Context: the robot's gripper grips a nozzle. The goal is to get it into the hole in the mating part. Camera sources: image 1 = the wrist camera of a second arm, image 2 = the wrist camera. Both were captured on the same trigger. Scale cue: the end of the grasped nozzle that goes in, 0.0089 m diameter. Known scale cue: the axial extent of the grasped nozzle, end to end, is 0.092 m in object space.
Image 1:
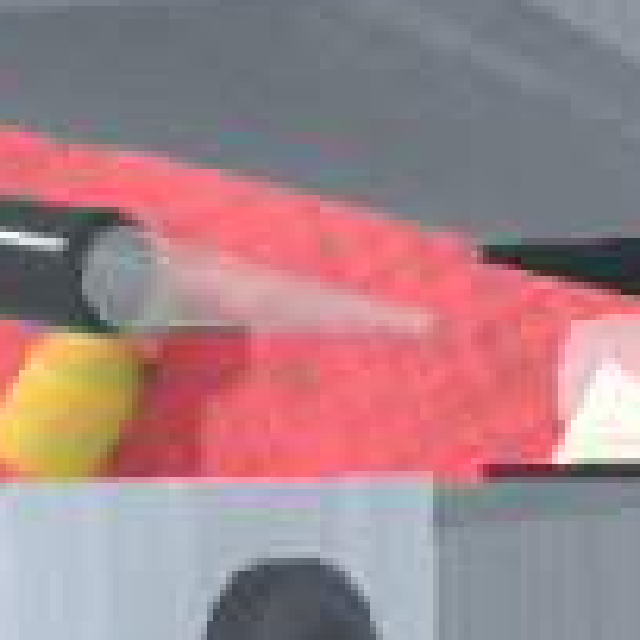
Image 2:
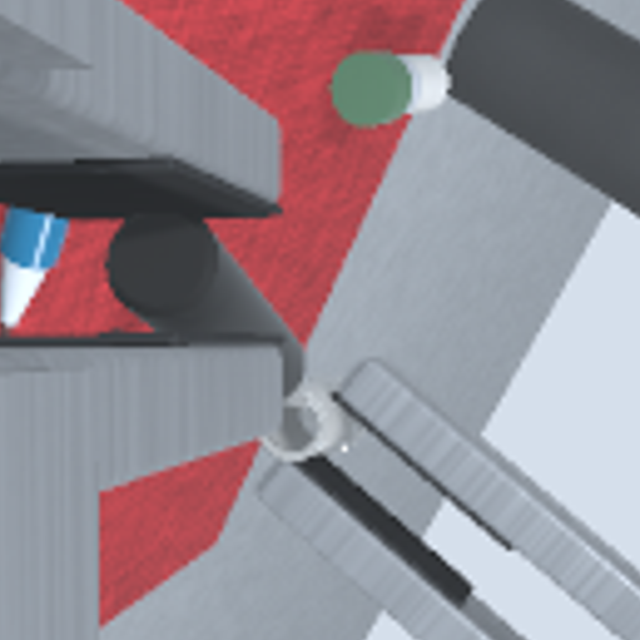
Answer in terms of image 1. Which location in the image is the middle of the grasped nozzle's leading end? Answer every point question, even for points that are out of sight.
(437, 324)
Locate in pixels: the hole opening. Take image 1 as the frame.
(587, 392)
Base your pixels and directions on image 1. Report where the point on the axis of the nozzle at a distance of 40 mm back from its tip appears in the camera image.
(57, 264)
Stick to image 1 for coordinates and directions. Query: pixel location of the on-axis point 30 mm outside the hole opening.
(263, 398)
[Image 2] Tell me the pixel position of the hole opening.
(292, 424)
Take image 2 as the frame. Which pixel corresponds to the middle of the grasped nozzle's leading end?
(302, 403)
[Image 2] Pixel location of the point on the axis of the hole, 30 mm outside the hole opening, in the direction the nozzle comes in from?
(254, 437)
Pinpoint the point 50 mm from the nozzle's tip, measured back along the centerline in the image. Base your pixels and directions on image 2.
(241, 342)
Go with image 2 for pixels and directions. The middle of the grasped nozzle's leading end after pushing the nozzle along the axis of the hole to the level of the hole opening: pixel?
(316, 399)
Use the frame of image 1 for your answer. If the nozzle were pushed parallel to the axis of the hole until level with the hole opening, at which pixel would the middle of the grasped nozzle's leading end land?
(584, 321)
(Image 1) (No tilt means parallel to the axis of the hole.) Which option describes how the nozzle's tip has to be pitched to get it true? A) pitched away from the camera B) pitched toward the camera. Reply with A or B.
A
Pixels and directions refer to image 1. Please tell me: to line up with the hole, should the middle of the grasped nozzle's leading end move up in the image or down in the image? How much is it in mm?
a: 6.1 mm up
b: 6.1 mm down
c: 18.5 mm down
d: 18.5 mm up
b
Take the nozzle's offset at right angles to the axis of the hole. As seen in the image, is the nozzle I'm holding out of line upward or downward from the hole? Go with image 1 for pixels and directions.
upward
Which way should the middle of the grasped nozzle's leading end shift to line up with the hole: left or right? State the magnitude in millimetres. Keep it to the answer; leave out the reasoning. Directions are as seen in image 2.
left, 4.2 mm
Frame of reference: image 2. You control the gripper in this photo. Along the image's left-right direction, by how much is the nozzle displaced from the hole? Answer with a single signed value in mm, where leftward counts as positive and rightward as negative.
-4.2 mm
